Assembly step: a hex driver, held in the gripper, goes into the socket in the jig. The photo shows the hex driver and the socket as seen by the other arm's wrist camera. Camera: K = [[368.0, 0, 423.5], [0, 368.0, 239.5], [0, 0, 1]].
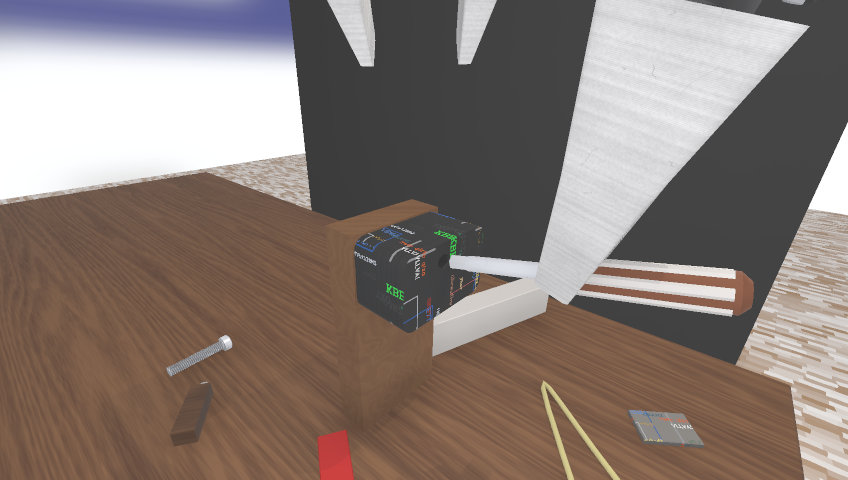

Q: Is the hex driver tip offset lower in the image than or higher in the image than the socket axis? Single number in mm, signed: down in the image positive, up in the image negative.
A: -1.7
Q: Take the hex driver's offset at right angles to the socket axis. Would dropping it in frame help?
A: Yes
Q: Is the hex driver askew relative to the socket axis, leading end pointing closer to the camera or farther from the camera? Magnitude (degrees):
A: 0 degrees
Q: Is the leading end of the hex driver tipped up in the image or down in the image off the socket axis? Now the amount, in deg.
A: Down, 13 degrees
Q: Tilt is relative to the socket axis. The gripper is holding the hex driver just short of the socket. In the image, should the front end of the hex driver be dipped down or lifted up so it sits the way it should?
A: up
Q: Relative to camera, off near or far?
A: Far
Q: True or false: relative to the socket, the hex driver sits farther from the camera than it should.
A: True
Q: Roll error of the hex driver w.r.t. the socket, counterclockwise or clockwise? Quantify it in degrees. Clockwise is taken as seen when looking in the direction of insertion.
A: Hard to tell from this view: somewhere between 14 degrees clockwise and 15 degrees counterclockwise. I'd look again from closer, or from another side.
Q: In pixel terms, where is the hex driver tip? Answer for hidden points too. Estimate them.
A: [452, 261]
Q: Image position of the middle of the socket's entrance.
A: [443, 261]
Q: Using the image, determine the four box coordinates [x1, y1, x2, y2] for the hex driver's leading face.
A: [449, 255, 455, 267]
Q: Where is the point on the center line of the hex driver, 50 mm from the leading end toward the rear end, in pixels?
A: [546, 272]
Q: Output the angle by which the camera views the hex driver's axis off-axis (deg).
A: 59 degrees
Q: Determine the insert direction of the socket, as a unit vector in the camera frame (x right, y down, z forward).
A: [-0.74, -0.28, 0.61]
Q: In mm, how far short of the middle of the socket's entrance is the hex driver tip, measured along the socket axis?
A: 2.8 mm
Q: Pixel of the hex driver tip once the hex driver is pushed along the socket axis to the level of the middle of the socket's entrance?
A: [448, 259]
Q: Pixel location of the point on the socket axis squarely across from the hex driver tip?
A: [447, 263]
